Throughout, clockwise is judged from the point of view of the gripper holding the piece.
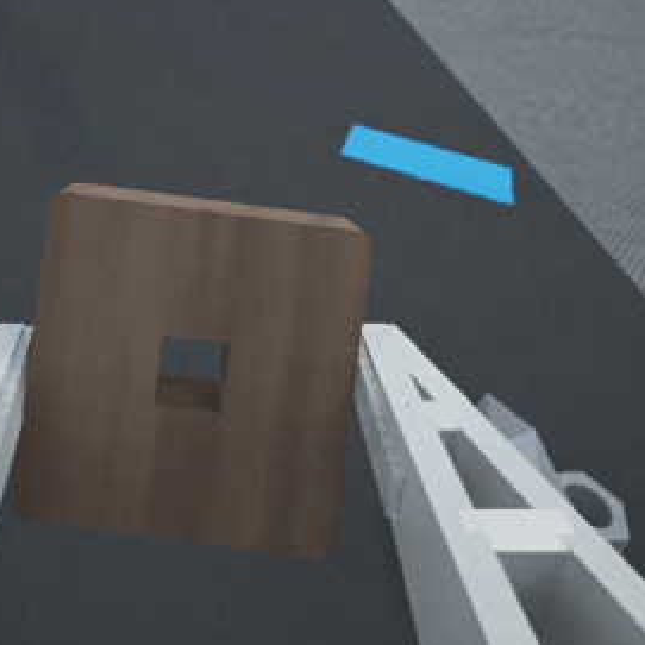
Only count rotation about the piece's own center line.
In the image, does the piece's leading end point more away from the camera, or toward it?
away
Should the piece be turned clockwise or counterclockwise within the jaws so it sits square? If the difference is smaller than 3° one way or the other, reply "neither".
counterclockwise
